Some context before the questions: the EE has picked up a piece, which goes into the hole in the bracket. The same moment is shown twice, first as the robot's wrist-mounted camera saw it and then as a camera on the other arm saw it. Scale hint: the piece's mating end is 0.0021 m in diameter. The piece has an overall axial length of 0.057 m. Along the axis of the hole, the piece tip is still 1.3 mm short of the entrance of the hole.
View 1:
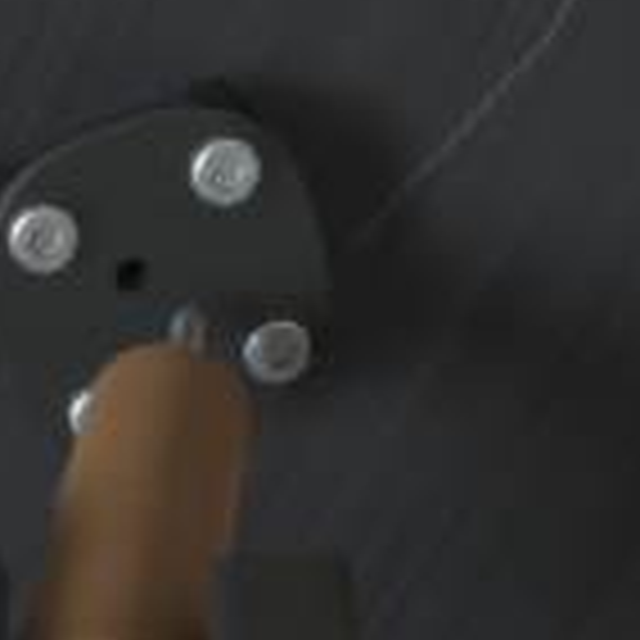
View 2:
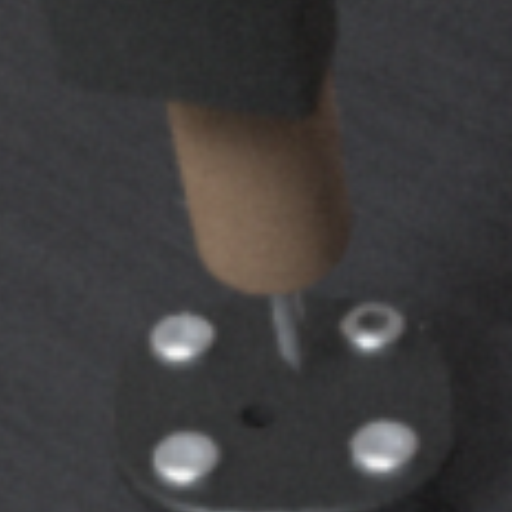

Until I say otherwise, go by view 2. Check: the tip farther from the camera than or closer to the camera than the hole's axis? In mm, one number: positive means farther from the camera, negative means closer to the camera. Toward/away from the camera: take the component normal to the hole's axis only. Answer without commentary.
+3.3

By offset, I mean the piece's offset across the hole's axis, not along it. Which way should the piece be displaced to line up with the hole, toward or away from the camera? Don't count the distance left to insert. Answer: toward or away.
toward

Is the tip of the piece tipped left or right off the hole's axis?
right

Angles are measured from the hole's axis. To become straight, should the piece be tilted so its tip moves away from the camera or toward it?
It should be tilted so its tip moves toward the camera.

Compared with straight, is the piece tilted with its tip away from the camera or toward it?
It's tilted with its tip away from the camera.

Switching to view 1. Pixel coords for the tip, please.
(193, 305)

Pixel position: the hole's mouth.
(132, 276)

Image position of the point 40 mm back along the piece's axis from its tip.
(130, 589)

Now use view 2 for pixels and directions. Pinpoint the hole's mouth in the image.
(258, 416)

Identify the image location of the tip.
(298, 370)

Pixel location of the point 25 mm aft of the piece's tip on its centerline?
(263, 166)

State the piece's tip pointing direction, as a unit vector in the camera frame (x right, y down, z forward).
[0.08, 0.46, 0.89]

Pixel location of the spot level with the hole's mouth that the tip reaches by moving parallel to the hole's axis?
(299, 383)

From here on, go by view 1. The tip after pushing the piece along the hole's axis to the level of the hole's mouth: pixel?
(189, 298)
